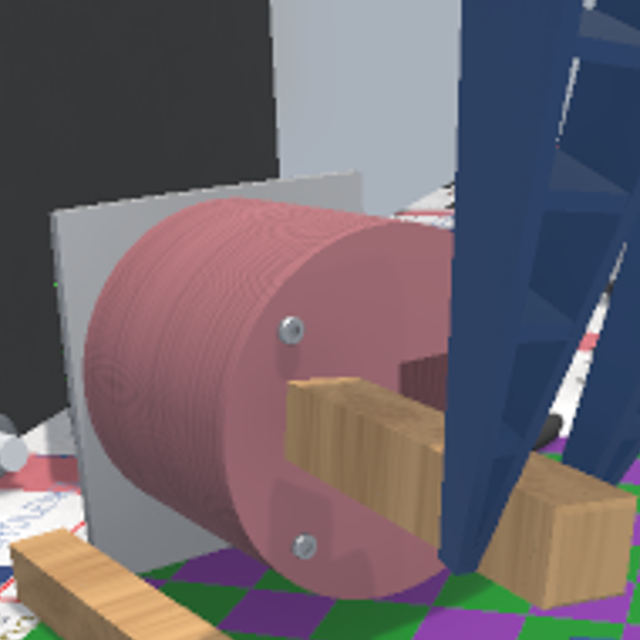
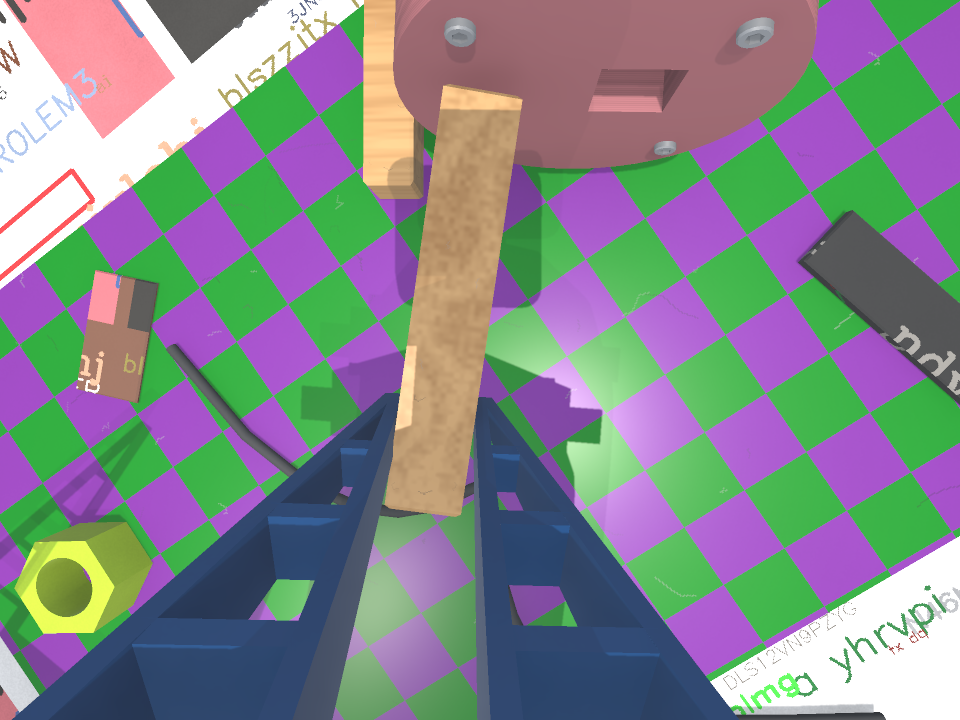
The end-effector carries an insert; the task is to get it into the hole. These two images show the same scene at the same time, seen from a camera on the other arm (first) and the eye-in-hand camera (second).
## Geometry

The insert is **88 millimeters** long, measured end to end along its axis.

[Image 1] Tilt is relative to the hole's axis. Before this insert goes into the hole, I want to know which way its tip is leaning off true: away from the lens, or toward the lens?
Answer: Away from the lens
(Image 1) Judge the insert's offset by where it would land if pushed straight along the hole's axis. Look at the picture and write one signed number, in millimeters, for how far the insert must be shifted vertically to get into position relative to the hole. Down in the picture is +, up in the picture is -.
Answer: -12 mm
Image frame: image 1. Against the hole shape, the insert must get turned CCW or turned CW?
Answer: CCW
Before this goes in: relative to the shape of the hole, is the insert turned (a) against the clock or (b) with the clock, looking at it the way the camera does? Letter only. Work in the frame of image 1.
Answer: b
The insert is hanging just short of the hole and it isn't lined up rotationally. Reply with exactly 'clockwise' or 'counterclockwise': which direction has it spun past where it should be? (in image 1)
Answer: clockwise
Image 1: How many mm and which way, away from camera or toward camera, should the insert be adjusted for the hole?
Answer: 30 mm away from the camera.
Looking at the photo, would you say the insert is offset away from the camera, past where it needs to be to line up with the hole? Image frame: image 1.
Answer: No
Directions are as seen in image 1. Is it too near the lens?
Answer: Yes
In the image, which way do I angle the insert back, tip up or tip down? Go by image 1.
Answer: Tip down
